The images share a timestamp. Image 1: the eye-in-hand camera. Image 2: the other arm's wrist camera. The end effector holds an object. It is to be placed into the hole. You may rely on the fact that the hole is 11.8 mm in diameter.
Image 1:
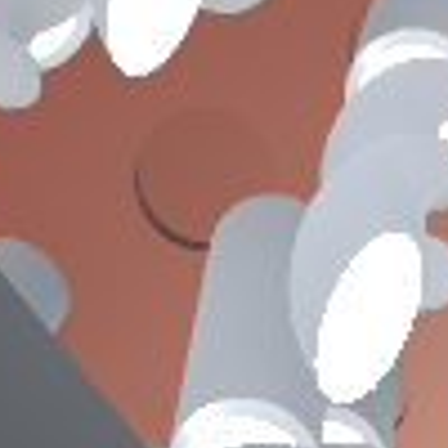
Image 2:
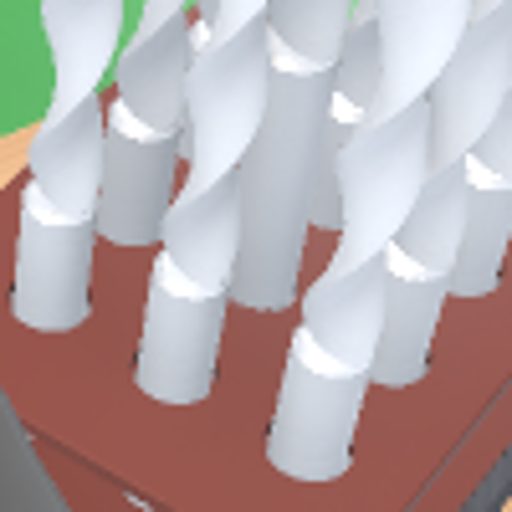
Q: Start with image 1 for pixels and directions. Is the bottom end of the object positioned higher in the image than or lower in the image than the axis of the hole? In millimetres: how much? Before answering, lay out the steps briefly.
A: Leading end at (273, 252), hole at (206, 180)
Gap along the axis ≈ 7.4 mm
Pushed straight in, it lands at (281, 229)
Its miss has a component of 47.7 px down in the image
Scale that way ≈ 12.23 px/mm
Offset = 47.7 / 12.23 = 3.9 mm
So: lower, 3.9 mm
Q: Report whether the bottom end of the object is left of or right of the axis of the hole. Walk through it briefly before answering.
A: Leading end at (273, 252), hole at (206, 180)
Gap along the axis ≈ 7.4 mm
Pushed straight in, it lands at (281, 229)
Its miss has a component of 74.4 px right
Scale that way ≈ 12.33 px/mm
Offset = 74.4 / 12.33 = 6.0 mm
So: right
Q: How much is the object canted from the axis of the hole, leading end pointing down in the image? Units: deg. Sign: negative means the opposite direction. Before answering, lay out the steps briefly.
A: Leading end at (273, 252)
30 mm back along its center line: (255, 384)
If it were straight, that would be at (235, 360)
The difference has a component of 23.4 px down in the image
At about 14.0 px/mm, that's 23.4 / 14.0 = 1.7 mm
Its tail end leans asin(1.7 / 30) = 3° that way, so its leading end points up in the image
So: -3
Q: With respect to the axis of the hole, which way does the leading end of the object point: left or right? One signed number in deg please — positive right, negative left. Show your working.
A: Leading end at (273, 252)
30 mm back along its center line: (255, 384)
If it were straight, that would be at (235, 360)
The difference has a component of 19.6 px right
At about 14.46 px/mm, that's 19.6 / 14.46 = 1.4 mm
Its tail end leans asin(1.4 / 30) = 3° that way, so its leading end points left
So: -3
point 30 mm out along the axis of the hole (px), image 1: (160, 276)
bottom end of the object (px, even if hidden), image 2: (257, 284)
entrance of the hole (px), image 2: (255, 282)
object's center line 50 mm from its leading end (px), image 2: (303, 19)
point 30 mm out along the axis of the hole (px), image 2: (287, 126)
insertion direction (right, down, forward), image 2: [0.04, 0.68, 0.73]
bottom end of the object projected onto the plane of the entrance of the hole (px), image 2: (249, 320)
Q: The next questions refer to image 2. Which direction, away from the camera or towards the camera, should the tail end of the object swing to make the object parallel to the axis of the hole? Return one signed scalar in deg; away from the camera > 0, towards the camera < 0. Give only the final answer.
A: 4
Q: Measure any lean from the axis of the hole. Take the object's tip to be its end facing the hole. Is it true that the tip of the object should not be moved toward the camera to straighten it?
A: No
